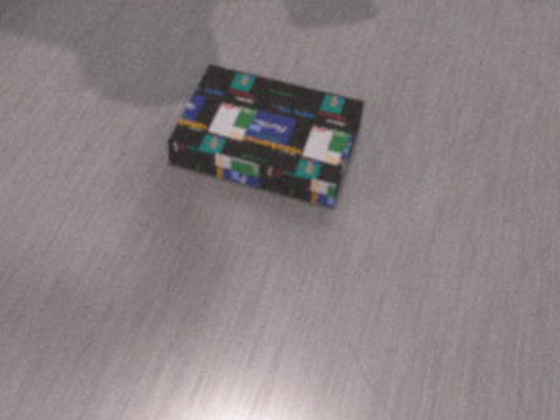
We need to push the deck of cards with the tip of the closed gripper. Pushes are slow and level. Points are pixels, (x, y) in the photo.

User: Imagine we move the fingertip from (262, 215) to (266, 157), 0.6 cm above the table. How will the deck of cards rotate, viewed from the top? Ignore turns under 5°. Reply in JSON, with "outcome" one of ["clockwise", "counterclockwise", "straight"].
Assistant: {"outcome": "straight"}
